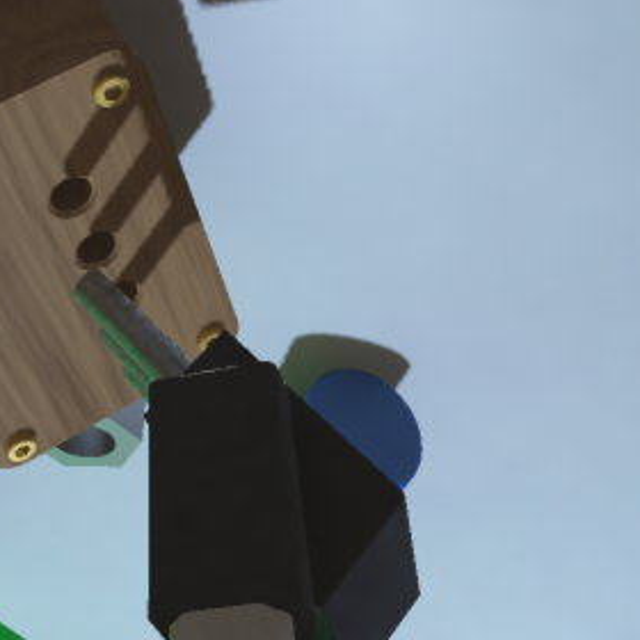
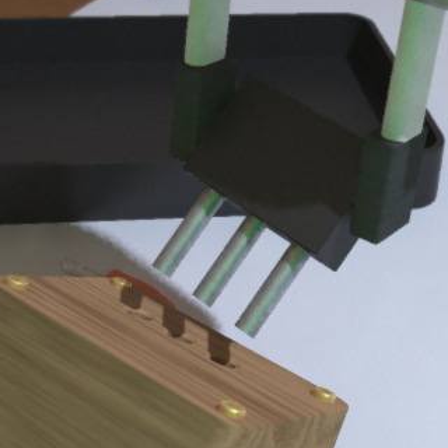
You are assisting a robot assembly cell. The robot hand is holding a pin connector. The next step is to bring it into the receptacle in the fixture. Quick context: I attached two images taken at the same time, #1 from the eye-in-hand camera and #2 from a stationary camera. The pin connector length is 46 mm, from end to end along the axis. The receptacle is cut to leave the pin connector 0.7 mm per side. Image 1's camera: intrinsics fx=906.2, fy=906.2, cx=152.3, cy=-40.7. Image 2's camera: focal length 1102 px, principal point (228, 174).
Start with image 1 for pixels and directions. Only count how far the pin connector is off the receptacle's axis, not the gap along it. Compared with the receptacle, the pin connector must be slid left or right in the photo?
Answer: Right
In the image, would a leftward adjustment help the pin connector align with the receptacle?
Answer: No
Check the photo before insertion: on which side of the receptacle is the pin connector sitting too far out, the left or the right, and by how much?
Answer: The left, 3 mm
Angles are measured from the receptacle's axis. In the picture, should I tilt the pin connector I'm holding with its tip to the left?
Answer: No
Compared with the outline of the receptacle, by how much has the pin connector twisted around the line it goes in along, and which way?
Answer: Anticlockwise, 3°.
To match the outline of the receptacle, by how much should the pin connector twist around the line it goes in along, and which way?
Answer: Clockwise, 3°.
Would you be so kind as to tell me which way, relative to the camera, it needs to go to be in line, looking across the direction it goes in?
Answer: Toward the camera
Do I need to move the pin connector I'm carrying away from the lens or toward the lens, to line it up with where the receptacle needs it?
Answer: I need to move it toward the lens.
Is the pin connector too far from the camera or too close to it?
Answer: Too far from the camera, by 4 mm.
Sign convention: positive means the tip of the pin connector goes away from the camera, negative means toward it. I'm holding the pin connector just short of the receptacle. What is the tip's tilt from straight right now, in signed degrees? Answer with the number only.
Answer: -7
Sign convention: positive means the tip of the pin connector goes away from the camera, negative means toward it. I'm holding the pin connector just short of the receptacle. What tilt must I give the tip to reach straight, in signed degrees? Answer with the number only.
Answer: 7
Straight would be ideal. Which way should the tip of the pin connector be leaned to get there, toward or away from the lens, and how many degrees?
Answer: Away from the lens, 7°
